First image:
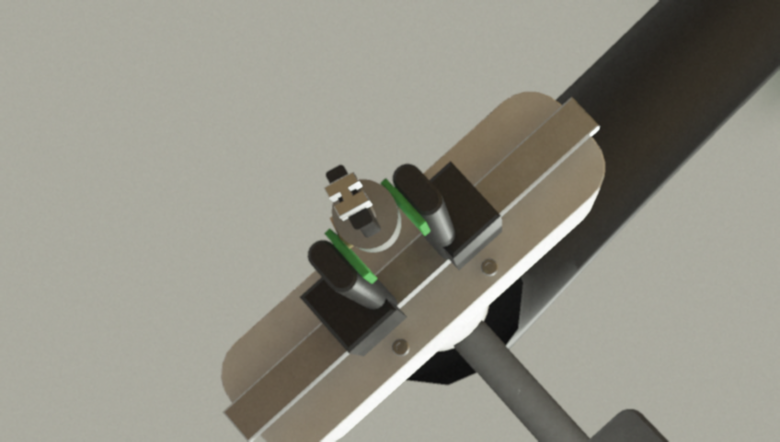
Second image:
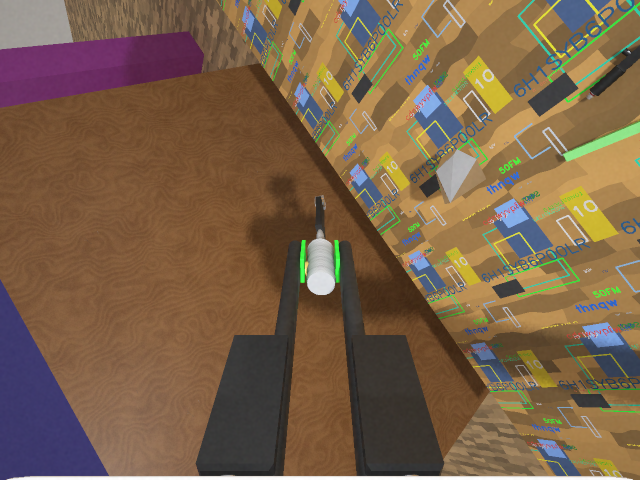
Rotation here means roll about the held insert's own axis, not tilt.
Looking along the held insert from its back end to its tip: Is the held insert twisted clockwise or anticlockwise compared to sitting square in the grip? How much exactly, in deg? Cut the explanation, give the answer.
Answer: anticlockwise, 14 degrees
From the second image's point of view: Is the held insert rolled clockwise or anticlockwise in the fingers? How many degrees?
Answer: anticlockwise, 14 degrees
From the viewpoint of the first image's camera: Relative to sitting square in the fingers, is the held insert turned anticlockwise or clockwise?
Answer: clockwise
